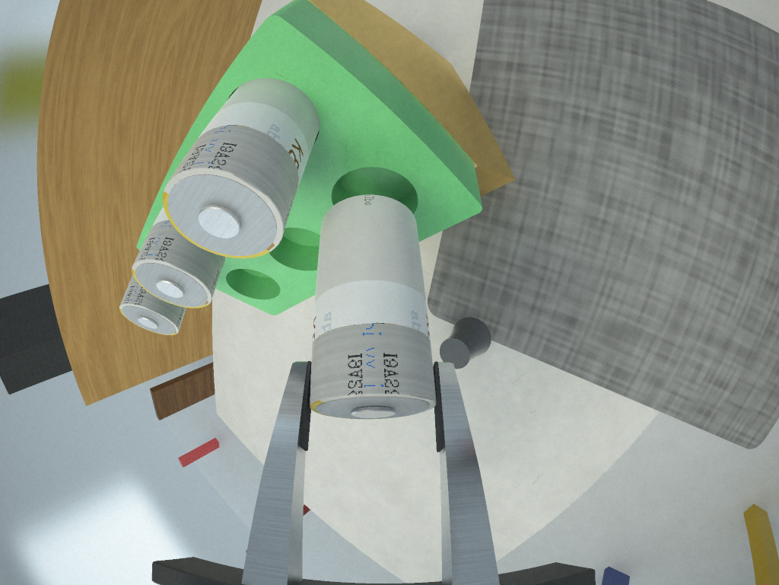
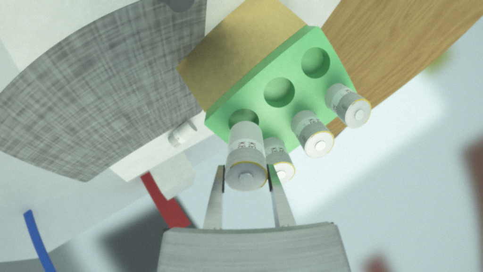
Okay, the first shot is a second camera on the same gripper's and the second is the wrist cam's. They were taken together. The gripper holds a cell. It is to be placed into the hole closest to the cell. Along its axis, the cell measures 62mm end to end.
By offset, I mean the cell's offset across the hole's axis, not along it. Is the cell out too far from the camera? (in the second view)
Yes
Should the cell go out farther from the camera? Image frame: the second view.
No
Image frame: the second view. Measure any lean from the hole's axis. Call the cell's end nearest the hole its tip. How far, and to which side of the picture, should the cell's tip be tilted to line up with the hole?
6° to the left
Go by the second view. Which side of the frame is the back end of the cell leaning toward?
Left
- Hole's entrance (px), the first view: [374, 200]
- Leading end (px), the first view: [368, 228]
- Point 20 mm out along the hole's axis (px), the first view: [370, 240]
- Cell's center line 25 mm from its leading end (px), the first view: [370, 290]
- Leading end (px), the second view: [245, 135]
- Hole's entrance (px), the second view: [243, 122]
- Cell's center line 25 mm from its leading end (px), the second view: [245, 149]
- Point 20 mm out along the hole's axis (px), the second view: [245, 132]
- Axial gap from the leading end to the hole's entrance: 18.5 mm
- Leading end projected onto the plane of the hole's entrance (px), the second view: [244, 126]
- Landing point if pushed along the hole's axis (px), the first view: [373, 192]
